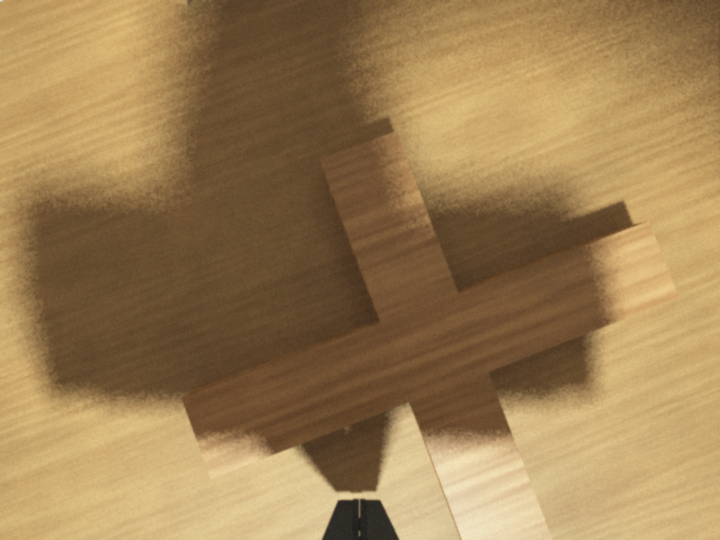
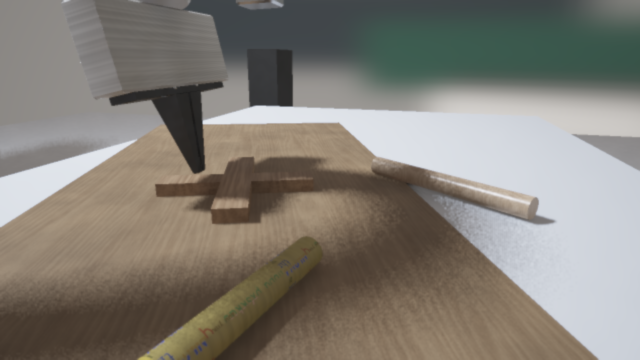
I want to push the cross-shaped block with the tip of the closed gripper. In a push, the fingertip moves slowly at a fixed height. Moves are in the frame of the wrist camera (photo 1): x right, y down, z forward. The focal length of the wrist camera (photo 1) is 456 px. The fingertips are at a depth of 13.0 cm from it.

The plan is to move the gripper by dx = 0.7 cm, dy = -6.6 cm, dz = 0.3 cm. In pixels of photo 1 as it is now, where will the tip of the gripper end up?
(384, 276)

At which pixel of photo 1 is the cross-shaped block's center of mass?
(431, 344)

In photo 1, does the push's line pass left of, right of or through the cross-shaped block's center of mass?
Left of it

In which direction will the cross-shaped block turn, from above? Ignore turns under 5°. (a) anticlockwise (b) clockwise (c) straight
b

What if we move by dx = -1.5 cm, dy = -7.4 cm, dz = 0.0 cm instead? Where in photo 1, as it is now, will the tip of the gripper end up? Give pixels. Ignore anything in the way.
(307, 246)

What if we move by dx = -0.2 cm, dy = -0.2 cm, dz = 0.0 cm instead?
(350, 500)

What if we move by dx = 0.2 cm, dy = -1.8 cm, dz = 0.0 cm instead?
(364, 444)
